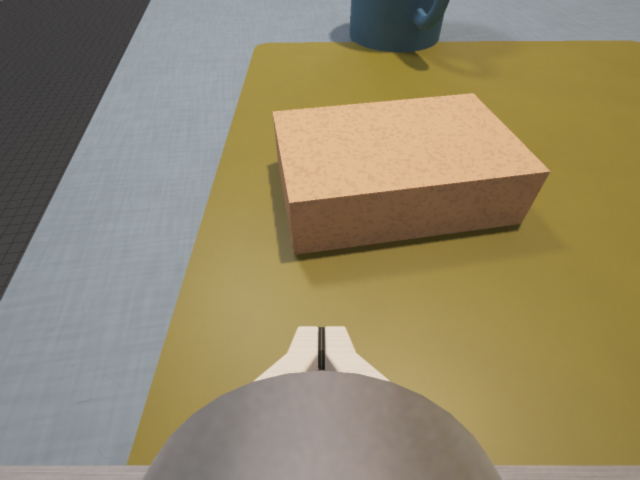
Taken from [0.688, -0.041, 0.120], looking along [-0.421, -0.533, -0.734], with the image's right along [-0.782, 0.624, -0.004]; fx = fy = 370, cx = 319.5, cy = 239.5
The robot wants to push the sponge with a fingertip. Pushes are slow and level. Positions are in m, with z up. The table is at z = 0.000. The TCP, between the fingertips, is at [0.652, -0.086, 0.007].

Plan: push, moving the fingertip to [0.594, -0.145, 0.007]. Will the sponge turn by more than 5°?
Yes
